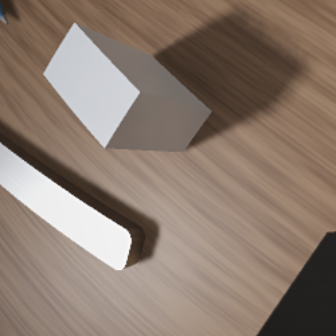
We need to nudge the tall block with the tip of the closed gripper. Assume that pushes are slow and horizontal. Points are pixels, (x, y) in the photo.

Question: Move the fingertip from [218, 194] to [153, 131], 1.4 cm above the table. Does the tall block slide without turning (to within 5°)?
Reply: No.
